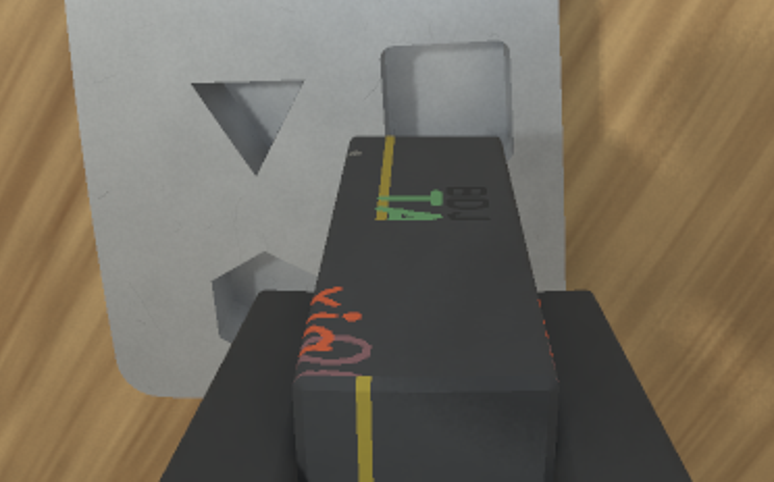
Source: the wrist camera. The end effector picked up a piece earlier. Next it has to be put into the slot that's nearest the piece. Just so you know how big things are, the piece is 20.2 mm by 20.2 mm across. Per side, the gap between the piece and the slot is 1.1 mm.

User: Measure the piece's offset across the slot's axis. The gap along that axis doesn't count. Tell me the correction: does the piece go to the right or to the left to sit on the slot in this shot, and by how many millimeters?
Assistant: To the right, 3.9 millimeters

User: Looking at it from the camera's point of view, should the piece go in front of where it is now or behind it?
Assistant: front

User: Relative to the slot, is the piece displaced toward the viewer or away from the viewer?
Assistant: Away from the viewer

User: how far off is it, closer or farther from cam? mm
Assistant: farther, 1.9 mm

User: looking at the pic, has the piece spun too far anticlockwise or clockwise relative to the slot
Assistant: clockwise
